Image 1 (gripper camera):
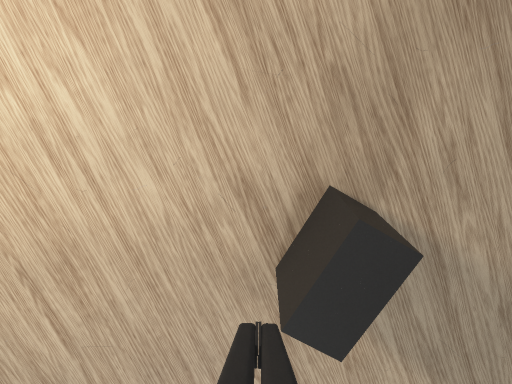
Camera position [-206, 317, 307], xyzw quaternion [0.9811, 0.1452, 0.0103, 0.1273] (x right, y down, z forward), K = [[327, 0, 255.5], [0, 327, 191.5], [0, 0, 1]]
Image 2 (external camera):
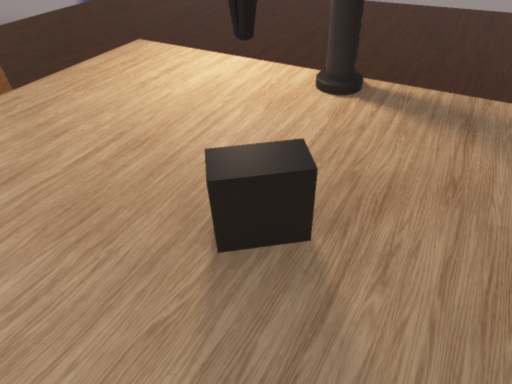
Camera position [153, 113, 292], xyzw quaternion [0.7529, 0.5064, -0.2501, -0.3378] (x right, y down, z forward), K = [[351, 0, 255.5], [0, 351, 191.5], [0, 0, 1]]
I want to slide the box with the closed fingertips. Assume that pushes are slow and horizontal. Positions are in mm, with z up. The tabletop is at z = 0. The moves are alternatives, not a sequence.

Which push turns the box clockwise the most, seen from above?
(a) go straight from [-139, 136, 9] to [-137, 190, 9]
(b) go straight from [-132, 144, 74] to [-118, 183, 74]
(a)

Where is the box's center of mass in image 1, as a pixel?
[334, 263]
